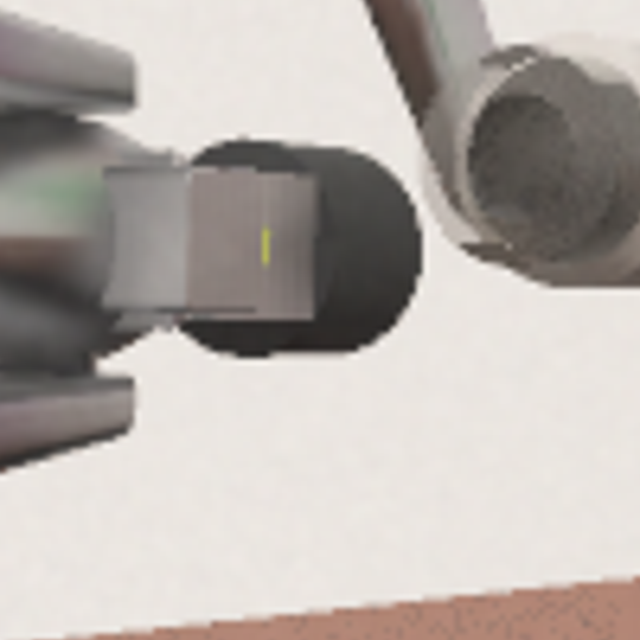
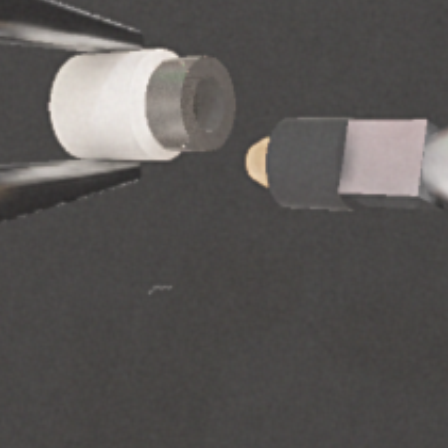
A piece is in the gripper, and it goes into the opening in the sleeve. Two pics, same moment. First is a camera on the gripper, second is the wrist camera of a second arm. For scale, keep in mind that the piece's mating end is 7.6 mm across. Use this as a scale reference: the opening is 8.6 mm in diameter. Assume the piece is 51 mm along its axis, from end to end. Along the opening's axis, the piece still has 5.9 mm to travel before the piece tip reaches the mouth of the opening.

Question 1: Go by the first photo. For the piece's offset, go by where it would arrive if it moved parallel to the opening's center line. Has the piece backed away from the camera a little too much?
Yes
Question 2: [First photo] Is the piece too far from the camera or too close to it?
Too far from the camera, by 7 mm.
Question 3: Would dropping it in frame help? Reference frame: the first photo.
No
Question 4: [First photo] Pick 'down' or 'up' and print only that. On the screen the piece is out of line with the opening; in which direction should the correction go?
up
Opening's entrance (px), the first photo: [517, 157]
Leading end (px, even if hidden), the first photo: [375, 253]
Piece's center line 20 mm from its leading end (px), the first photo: [221, 247]
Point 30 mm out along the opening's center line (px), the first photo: [299, 142]
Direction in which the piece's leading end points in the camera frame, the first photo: [0.52, -0.02, 0.85]
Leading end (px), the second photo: [255, 161]
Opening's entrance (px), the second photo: [209, 103]
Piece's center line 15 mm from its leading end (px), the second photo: [341, 163]
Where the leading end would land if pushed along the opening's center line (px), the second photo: [224, 161]
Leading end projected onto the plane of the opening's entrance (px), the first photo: [415, 253]
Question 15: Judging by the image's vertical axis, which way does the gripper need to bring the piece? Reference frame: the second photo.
Up
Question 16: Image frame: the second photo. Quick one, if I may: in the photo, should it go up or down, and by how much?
Up, 9 mm
